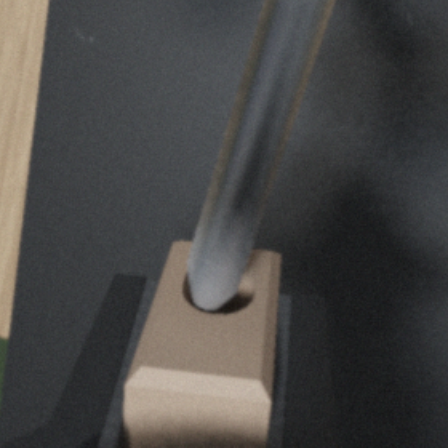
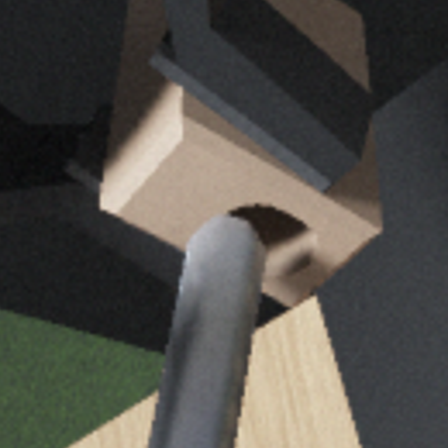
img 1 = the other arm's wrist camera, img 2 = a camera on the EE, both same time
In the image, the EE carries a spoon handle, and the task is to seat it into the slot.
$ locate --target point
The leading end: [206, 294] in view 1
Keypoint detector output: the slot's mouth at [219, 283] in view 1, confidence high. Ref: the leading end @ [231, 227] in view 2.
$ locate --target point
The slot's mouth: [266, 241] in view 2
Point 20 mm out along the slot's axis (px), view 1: [228, 178]
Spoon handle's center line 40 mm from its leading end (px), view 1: [279, 63]
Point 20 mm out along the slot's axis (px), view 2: [264, 347]
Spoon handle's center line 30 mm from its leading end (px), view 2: [196, 417]
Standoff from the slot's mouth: 3.0 mm
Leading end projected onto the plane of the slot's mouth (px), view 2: [232, 212]
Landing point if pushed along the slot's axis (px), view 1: [204, 310]
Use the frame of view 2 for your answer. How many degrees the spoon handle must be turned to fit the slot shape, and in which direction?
19.6° clockwise
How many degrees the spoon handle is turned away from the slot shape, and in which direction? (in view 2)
19.6° counterclockwise
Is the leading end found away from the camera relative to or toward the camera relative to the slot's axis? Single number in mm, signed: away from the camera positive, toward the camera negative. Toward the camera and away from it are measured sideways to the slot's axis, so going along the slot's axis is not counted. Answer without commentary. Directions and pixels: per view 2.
-5.1
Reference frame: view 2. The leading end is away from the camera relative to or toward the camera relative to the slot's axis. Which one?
Toward
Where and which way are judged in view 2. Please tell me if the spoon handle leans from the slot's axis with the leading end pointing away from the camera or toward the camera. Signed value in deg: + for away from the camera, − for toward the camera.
-8.6
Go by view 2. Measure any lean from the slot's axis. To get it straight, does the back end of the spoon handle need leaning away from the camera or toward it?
Toward the camera
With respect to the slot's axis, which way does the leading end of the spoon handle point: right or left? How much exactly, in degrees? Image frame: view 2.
Right, 6.5°
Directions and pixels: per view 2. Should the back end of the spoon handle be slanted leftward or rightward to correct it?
It should be slanted rightward.
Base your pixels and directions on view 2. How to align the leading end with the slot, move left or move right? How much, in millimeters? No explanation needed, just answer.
Right, 4.7 mm
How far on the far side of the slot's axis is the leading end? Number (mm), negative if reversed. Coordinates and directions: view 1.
-6.6
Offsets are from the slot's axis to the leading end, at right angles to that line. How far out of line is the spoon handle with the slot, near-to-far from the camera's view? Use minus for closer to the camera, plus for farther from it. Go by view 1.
-6.6 mm
